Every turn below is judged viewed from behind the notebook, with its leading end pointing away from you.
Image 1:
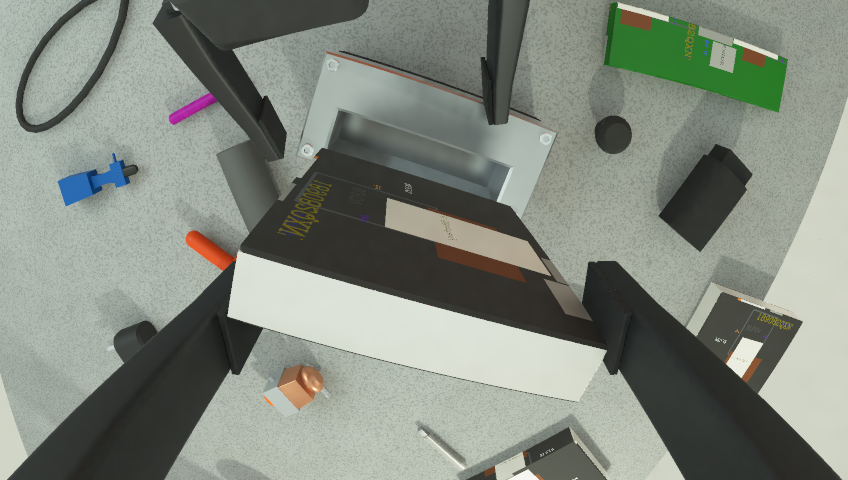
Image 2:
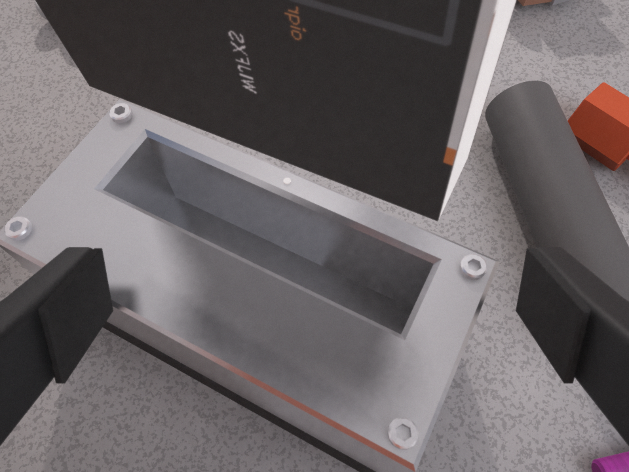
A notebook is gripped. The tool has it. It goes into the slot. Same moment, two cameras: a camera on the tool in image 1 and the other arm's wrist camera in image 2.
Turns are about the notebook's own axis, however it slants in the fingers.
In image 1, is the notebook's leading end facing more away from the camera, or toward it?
away
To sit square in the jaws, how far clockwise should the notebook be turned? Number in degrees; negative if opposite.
-19
